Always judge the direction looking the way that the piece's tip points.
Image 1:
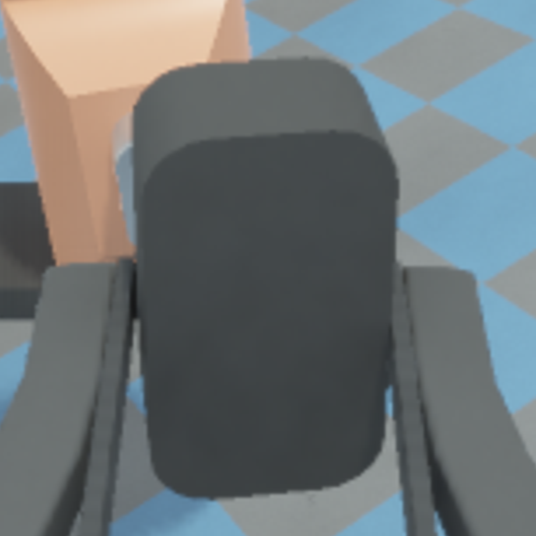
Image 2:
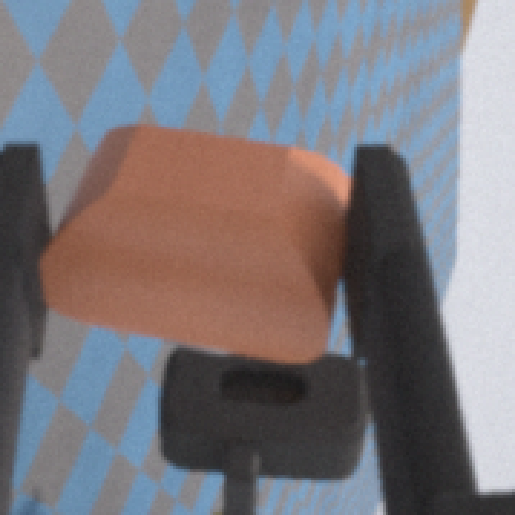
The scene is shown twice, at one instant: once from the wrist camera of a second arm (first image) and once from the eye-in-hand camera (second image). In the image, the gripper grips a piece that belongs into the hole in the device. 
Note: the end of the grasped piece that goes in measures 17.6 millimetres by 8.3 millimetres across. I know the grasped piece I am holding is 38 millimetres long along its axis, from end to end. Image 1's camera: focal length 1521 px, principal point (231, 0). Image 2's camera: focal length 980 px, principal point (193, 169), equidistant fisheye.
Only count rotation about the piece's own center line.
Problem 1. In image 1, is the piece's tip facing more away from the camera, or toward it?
Toward

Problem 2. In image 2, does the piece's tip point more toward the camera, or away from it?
Away

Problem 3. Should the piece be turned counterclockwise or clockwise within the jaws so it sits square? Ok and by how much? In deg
Counterclockwise, 13°
